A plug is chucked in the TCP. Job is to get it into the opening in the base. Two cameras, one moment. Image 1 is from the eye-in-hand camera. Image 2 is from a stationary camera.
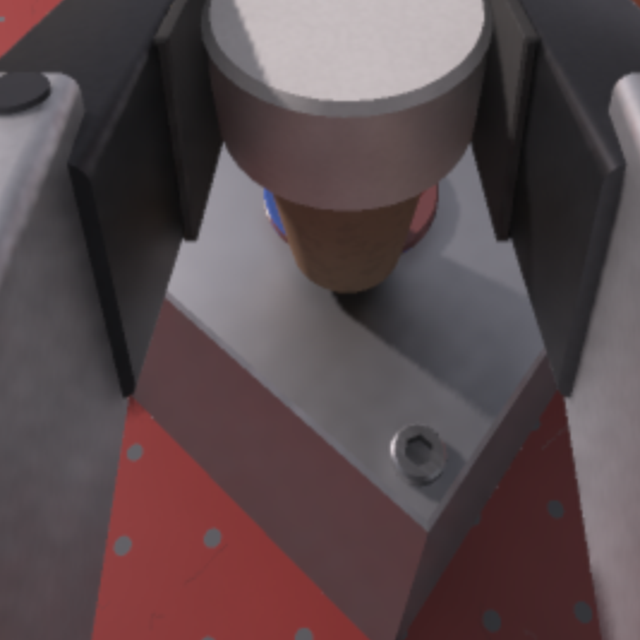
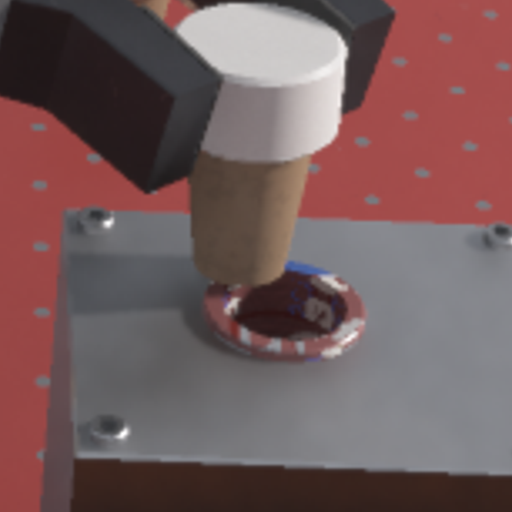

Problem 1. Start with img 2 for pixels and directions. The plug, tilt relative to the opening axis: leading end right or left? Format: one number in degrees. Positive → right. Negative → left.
+1
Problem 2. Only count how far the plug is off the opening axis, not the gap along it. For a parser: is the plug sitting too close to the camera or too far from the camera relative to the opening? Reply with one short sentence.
It is too far from the camera.
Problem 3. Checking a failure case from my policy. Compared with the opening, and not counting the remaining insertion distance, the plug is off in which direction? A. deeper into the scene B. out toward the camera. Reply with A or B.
A
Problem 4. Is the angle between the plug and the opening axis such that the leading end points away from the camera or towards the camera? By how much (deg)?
3° towards
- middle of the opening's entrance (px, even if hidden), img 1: (351, 182)
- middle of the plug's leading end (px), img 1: (346, 242)
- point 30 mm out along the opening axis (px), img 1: (357, 33)
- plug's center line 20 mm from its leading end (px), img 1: (346, 153)
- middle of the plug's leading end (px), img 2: (238, 262)
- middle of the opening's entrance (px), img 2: (284, 304)
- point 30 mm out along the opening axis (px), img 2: (302, 157)
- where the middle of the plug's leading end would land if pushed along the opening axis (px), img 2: (237, 270)
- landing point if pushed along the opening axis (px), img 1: (346, 248)
